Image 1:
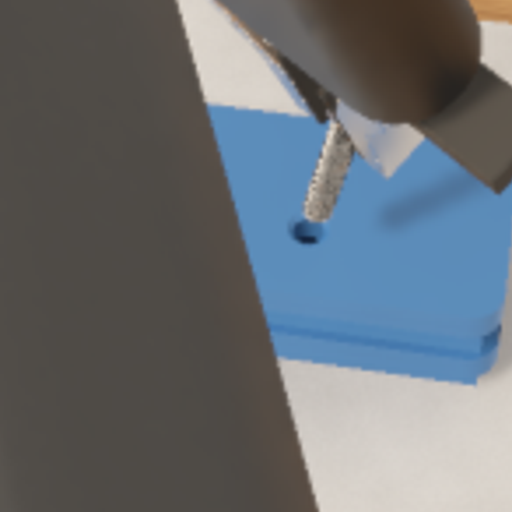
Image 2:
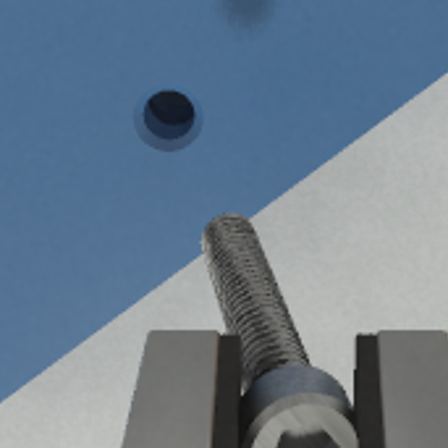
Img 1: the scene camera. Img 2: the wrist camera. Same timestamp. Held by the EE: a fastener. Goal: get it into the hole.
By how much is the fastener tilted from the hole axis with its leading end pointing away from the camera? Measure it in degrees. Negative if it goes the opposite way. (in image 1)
7

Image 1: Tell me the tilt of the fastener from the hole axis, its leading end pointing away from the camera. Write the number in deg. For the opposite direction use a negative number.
7

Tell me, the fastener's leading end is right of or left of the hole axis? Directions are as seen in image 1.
right

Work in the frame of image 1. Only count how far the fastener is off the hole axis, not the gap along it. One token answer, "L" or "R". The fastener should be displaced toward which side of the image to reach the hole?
L

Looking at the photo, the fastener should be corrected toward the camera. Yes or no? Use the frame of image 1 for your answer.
No

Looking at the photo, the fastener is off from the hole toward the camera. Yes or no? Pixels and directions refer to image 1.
Yes

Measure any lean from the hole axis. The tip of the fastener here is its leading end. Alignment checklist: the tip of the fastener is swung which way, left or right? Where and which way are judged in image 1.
left

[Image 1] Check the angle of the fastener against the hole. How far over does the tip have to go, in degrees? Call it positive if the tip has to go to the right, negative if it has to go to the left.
+9°
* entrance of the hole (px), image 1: [308, 228]
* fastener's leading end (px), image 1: [317, 209]
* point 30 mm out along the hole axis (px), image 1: [313, 132]
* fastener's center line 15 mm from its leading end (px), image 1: [331, 169]
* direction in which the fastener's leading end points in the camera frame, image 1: [-0.12, 0.58, 0.80]
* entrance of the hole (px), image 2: [168, 117]
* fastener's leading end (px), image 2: [228, 238]
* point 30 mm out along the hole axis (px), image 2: [136, 216]
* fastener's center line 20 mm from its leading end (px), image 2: [259, 325]
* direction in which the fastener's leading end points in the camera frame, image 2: [-0.19, -0.15, 0.97]
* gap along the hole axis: 19.8 mm
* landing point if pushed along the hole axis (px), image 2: [237, 171]
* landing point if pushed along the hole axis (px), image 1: [314, 272]
